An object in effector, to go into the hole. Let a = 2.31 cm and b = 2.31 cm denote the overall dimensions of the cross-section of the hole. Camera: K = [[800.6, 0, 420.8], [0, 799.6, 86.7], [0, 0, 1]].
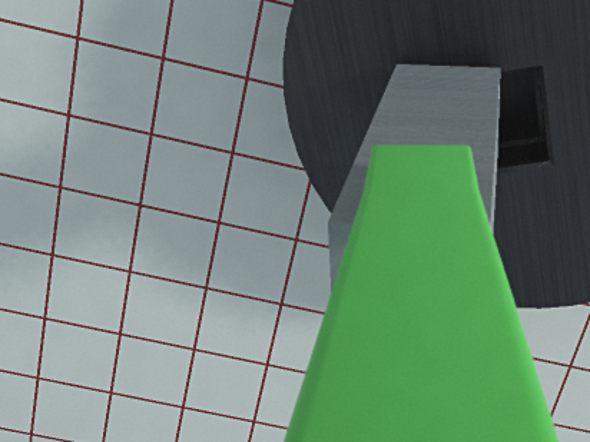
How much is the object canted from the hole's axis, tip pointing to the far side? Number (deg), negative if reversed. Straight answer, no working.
0

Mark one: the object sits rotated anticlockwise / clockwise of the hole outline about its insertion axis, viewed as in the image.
clockwise

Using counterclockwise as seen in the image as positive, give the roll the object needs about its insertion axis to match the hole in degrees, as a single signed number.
9

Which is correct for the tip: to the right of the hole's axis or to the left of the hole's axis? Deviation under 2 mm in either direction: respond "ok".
Left

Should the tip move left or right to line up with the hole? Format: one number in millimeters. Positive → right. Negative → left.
10.0

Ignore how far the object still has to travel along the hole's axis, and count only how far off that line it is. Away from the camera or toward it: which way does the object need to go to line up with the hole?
away

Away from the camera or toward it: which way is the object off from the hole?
toward

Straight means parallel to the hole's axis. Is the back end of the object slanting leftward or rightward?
It slants leftward.

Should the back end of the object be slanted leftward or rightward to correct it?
It should be slanted rightward.

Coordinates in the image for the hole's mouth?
(494, 124)

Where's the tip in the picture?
(447, 114)

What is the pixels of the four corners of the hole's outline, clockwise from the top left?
(436, 85), (538, 70), (550, 162), (451, 177)

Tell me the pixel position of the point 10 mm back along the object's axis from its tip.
(443, 132)

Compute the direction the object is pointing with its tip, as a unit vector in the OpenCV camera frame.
[0.11, -0.35, 0.93]

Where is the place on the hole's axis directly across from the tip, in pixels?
(495, 131)

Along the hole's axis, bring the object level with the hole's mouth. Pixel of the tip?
(447, 107)
